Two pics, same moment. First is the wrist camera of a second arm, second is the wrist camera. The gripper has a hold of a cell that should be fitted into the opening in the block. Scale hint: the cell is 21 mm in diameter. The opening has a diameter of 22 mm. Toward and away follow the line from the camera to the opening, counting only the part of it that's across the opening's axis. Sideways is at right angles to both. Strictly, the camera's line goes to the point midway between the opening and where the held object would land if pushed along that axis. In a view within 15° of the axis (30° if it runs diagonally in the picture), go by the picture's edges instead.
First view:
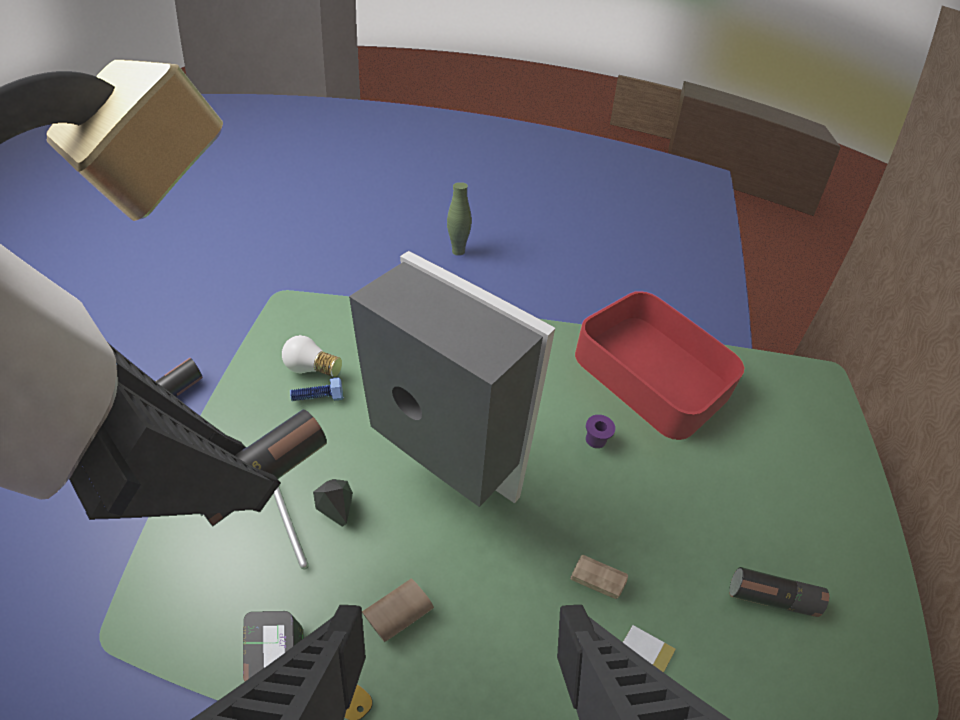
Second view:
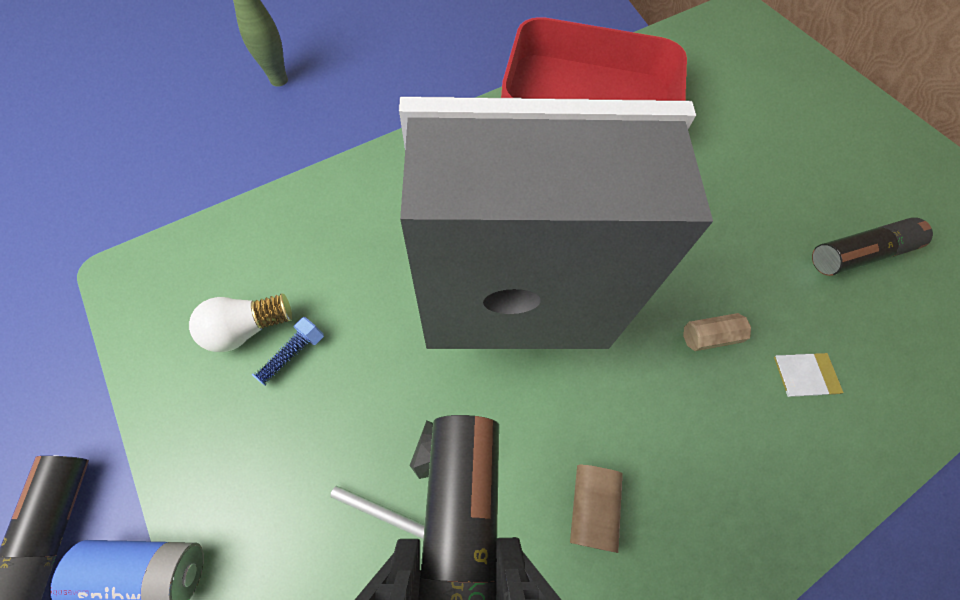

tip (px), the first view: (314, 426)
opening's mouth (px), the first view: (406, 403)
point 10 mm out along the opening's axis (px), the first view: (393, 414)
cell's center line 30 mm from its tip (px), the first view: (266, 460)
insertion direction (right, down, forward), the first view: [0.62, -0.54, 0.57]
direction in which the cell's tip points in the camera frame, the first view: [0.66, -0.49, 0.57]
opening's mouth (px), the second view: (511, 302)
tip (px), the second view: (466, 422)
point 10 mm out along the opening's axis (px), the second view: (512, 326)
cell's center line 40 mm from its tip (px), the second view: (458, 567)
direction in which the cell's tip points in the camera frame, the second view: [0.04, -0.88, 0.47]
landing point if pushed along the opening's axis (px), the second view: (466, 289)
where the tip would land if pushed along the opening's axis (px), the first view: (381, 373)
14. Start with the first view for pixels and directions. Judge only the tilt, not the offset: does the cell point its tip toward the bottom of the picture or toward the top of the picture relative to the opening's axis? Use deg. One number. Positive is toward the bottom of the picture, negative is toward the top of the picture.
4
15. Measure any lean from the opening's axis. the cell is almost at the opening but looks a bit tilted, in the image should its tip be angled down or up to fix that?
its tip should be angled up.
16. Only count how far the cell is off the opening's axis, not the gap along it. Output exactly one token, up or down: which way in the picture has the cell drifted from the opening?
up
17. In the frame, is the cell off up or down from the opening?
up
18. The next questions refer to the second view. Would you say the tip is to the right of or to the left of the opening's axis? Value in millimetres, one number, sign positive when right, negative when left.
-16.8
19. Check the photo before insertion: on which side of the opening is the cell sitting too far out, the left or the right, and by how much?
The left, 16.8 mm
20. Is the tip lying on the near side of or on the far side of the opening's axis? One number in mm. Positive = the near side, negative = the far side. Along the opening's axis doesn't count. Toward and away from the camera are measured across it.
11.9
